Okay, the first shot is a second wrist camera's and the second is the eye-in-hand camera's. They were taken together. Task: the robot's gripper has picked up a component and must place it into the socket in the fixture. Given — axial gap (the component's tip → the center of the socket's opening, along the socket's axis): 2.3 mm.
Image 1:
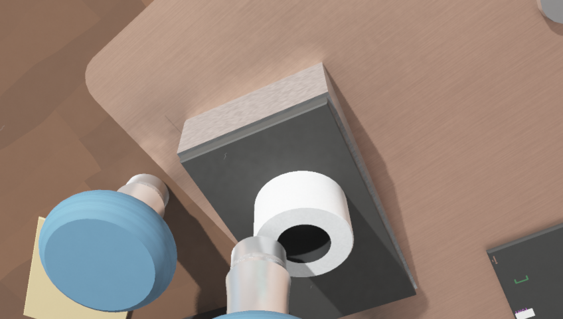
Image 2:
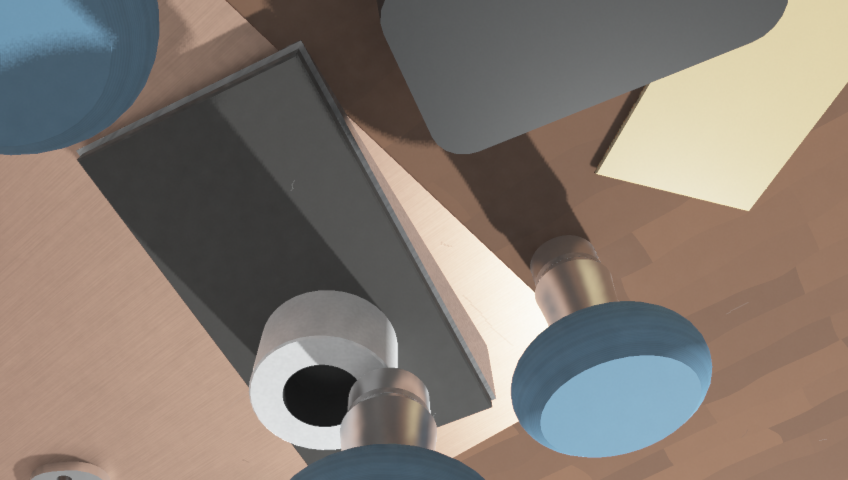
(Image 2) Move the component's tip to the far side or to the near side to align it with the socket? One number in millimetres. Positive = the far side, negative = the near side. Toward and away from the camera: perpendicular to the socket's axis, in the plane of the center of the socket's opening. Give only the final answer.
3

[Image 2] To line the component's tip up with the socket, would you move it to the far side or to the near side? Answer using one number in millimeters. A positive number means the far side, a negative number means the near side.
3
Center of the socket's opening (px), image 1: (303, 244)
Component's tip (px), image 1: (258, 253)
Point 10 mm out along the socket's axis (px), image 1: (305, 270)
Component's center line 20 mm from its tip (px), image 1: (257, 312)
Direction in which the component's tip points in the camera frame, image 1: [-0.02, -0.61, 0.79]
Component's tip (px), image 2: (389, 398)
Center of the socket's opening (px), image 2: (323, 396)
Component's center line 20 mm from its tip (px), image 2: (388, 472)
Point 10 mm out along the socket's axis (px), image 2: (318, 432)
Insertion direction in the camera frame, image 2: [-0.03, -0.49, 0.87]
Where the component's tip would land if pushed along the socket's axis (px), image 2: (389, 390)
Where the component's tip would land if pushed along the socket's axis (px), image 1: (259, 248)
